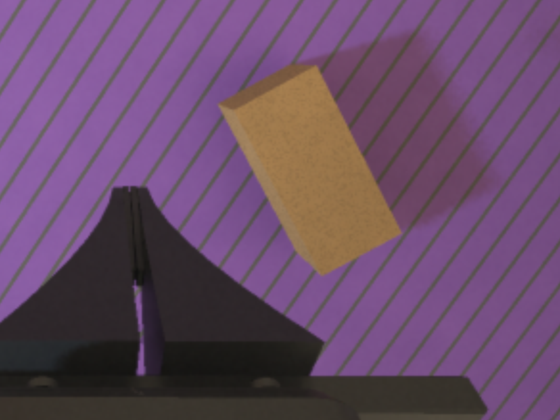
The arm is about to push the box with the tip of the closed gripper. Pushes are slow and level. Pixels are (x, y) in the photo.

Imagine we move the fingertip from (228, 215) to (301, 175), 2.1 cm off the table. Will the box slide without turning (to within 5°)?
Yes
